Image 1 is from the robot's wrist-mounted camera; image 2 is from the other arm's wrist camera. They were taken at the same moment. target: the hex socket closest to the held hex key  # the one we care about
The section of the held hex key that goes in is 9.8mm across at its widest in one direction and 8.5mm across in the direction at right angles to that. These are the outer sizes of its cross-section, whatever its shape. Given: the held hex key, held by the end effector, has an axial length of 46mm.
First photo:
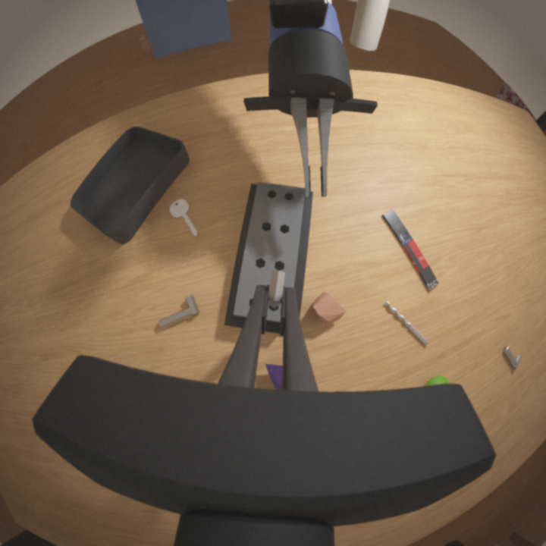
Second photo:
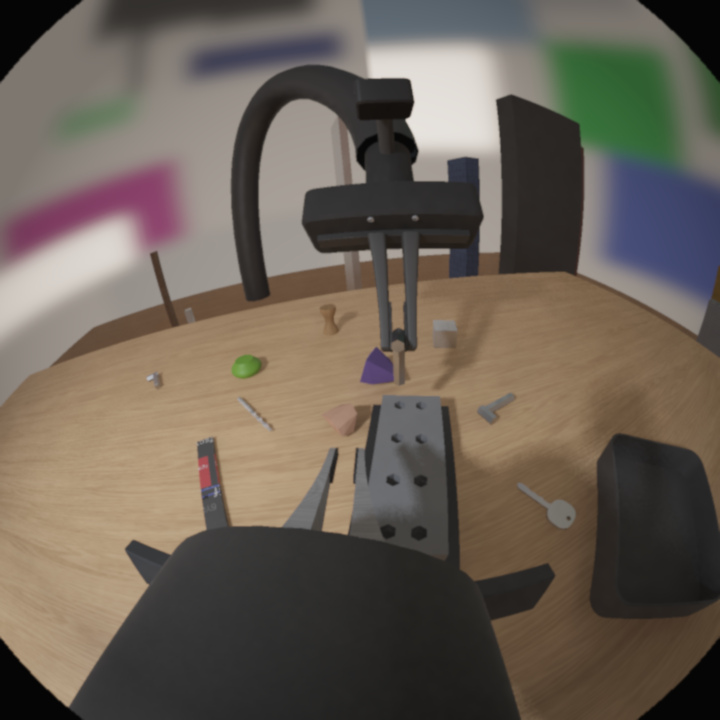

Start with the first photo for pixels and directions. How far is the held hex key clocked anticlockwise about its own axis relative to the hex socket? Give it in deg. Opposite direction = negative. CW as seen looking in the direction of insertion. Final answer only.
0

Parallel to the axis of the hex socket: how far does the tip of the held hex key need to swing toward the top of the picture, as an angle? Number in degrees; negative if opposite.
0

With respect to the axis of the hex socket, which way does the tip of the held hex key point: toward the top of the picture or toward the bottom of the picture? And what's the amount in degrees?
0°

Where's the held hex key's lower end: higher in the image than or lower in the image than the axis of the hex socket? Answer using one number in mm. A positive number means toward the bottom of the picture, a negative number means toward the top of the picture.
-1

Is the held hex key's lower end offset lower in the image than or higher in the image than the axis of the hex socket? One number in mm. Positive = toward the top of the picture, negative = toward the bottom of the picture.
1
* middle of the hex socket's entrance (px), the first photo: x=273, y=305
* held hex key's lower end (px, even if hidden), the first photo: x=274, y=302
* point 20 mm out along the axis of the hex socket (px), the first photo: x=274, y=303
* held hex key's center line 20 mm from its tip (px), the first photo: x=274, y=298
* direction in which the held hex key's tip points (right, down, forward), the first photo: [-0.01, 0.24, 0.97]
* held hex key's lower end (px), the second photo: x=399, y=382
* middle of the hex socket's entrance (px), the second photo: x=399, y=405
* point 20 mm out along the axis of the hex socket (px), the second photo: x=399, y=386
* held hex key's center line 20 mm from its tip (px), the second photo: x=399, y=361
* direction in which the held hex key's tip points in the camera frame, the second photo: [0.09, 0.85, 0.53]
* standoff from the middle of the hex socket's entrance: 24 mm
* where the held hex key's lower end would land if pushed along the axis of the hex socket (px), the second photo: x=399, y=405
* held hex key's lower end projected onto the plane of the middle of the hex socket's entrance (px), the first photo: x=274, y=305
